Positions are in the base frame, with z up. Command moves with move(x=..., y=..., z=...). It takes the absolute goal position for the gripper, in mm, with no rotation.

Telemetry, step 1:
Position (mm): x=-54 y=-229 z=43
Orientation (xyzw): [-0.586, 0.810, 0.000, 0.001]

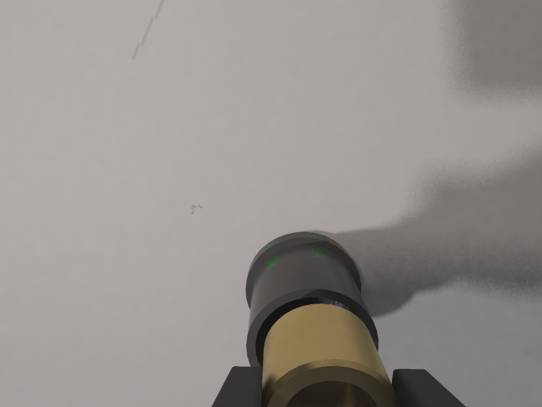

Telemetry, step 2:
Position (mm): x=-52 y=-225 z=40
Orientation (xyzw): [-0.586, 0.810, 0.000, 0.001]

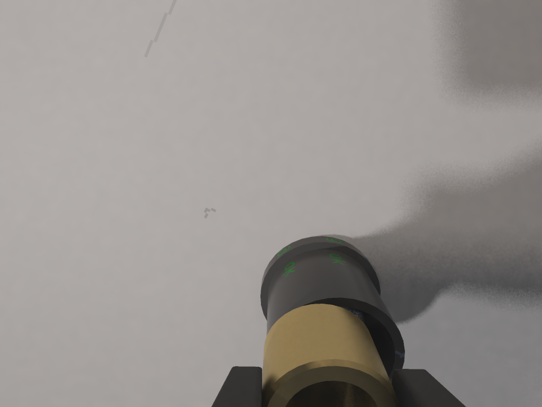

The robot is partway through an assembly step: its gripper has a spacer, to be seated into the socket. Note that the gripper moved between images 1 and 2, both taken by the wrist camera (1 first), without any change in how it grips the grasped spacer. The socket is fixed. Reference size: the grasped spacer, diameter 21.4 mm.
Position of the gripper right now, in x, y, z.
x=-52 y=-225 z=40
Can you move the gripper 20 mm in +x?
move(x=-32, y=-225, z=40)
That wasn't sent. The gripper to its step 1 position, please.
move(x=-54, y=-229, z=43)
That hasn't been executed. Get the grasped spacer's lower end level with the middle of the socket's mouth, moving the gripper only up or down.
move(x=-52, y=-225, z=38)
